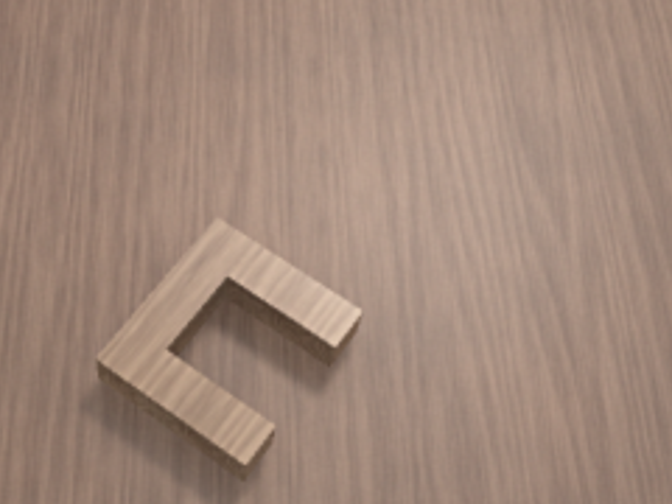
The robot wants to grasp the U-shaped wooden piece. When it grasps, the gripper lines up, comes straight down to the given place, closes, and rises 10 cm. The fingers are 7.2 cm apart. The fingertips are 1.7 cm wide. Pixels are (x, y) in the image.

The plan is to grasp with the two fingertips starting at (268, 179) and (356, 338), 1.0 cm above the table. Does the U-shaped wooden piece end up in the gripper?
No
